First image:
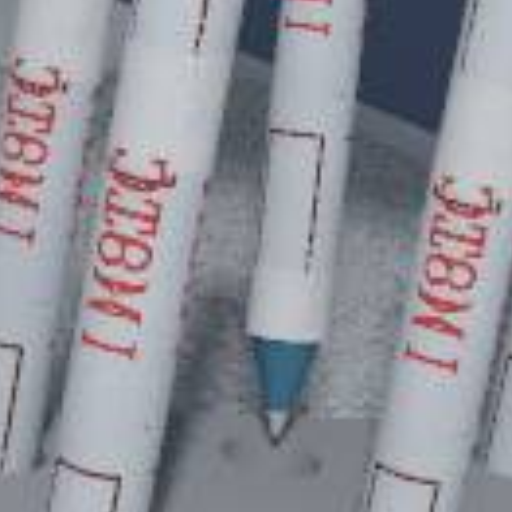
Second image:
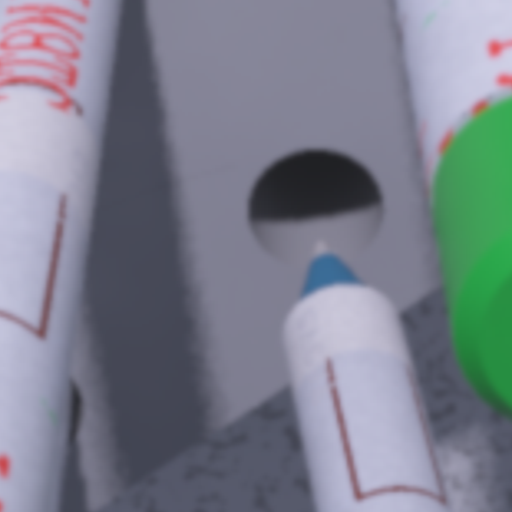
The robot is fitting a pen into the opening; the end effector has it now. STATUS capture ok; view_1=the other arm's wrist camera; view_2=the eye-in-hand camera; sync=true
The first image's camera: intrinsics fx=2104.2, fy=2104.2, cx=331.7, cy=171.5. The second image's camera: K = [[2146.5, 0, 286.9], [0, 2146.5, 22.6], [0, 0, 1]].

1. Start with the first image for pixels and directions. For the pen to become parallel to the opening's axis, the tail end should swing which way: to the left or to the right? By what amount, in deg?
5° right

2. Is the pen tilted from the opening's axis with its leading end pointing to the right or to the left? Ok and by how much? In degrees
5° right

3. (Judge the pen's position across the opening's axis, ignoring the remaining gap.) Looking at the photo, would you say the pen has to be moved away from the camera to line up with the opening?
No

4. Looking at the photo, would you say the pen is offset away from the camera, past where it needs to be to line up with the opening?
Yes

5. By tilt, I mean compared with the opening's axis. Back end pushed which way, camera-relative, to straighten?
Toward the camera.

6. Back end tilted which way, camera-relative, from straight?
Away from the camera.

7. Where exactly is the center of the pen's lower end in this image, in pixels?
(275,434)

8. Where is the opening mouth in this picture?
(270,456)

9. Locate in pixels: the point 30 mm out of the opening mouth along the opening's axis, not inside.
(315,233)

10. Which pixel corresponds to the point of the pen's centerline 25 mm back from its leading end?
(297,242)

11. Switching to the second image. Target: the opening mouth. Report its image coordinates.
(315,209)

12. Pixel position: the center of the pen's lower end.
(320,245)

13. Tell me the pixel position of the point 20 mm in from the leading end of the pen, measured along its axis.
(353,383)

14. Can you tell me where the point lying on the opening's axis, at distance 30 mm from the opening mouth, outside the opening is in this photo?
(326,381)

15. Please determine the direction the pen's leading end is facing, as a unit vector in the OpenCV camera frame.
[-0.13, -0.51, 0.85]

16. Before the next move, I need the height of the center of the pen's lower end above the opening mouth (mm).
2.0

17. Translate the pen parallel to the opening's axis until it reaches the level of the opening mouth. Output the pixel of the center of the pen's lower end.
(320,235)

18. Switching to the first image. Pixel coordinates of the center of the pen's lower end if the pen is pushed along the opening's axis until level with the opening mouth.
(272,449)
